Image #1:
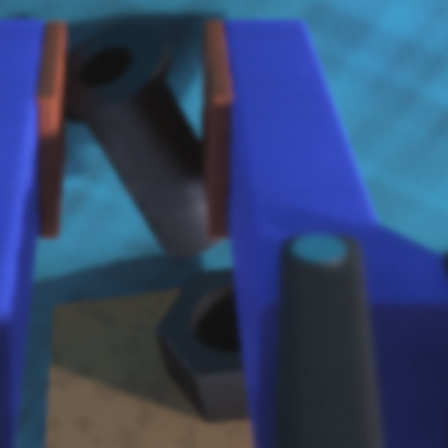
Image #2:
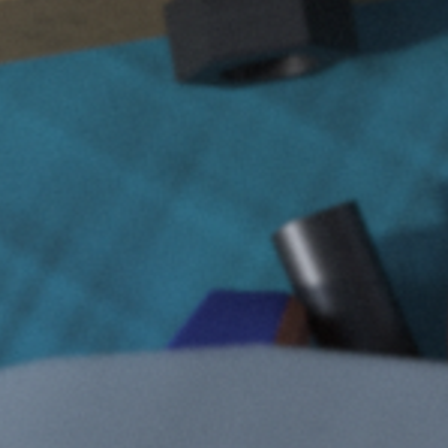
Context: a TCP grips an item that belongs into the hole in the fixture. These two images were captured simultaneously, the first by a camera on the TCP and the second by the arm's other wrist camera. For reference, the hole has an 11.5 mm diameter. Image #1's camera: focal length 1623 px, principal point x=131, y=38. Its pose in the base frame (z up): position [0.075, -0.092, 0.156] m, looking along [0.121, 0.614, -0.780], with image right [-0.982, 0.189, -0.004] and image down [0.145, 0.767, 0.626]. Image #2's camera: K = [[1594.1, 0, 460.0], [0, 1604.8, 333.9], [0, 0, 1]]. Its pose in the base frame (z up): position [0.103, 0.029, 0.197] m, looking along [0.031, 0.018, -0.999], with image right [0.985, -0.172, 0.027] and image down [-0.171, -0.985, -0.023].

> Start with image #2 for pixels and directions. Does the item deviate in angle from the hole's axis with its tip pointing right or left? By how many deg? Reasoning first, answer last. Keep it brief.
Tip at x=313, y=218
10 mm back along its center line: x=347, y=300
If it were straight, that would be at x=328, y=305
The difference has a component of 19.9 px right
At about 8.82 px/mm, that's 19.9 / 8.82 = 2.3 mm
Its back end leans asin(2.3 / 10) = 13° that way, so its tip points left
Answer: Left, 13°
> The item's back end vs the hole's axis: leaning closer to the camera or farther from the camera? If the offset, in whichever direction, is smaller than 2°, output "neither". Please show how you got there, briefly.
If it were straight, the item would be seen about 84° from end-on
It's seen about 84° from end-on
Its back end leans 84 - 84 = 0°
Answer: neither
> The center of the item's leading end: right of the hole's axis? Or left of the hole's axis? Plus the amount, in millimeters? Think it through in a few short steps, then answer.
Tip at x=313, y=218, hole at x=268, y=69
Gap along the axis ≈ 17.5 mm
Pushed straight in, it lands at x=287, y=66
Its miss has a component of 18.9 px right
Scale that way ≈ 8.82 px/mm
Offset = 18.9 / 8.82 = 2.1 mm
Answer: Right, 2.1 mm
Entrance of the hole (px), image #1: x=235, y=317
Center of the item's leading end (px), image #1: x=196, y=223
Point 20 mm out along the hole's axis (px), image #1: x=210, y=208
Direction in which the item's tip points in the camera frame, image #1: [0.41, 0.72, 0.56]
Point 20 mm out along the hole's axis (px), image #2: x=298, y=243
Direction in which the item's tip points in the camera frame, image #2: [-0.39, -0.92, 0.00]
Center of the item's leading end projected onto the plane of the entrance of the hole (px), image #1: x=218, y=317
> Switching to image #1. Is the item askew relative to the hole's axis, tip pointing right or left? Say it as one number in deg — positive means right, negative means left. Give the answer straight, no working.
13
